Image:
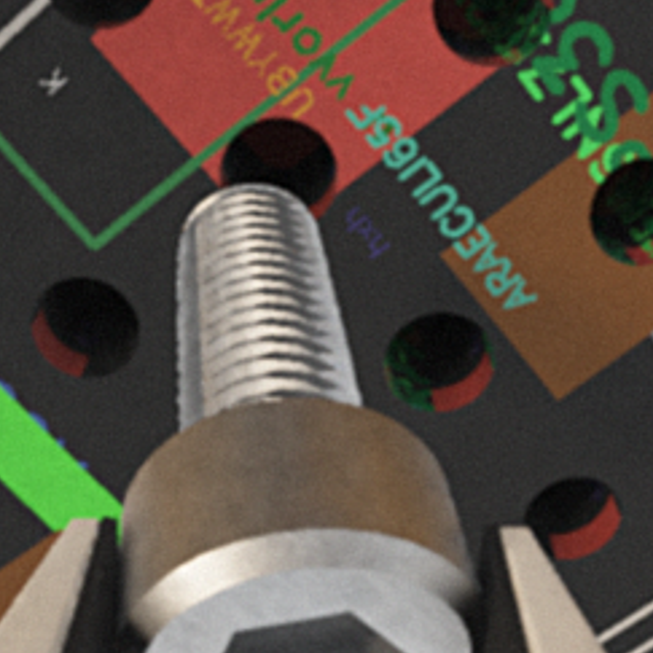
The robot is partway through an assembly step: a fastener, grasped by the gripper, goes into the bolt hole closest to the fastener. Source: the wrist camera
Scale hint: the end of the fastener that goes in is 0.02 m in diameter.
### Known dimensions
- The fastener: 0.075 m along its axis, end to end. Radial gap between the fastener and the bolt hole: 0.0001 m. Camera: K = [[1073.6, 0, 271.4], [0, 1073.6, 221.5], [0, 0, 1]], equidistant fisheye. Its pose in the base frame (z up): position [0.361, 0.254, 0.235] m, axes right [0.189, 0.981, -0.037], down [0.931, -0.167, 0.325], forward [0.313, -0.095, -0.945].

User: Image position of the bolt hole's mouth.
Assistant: [278, 175]
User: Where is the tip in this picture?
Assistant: [249, 245]
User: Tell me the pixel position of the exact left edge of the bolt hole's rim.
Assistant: [219, 167]
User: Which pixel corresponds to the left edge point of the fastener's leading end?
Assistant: [184, 240]
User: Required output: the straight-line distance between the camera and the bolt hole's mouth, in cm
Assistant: 18.1 cm
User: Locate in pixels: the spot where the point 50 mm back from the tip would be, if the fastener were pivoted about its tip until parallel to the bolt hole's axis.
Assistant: [220, 426]
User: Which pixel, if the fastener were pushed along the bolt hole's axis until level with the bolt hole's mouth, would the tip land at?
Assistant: [261, 174]
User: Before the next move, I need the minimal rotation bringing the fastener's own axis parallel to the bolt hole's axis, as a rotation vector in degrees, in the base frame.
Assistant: [5, -9, 0]
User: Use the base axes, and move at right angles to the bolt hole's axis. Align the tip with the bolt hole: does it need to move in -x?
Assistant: No
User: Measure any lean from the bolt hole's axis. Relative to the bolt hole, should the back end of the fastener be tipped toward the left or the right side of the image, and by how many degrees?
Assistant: Toward the left side, 8 degrees
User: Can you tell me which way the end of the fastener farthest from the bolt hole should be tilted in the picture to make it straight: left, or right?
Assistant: Left
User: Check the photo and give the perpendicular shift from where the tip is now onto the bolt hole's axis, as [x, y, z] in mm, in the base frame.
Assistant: [0.7, 2.8, 0.0]
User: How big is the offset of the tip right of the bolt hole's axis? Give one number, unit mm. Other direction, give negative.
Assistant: -3
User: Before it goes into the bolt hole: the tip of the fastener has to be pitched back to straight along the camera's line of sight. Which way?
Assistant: Away from the lens
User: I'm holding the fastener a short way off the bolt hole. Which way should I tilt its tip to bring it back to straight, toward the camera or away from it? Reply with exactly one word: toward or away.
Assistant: away
